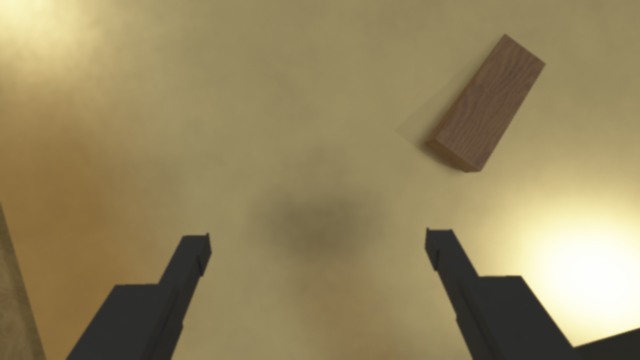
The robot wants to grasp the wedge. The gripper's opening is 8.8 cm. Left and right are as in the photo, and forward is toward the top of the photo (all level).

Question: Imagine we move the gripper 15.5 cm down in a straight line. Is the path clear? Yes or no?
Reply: No
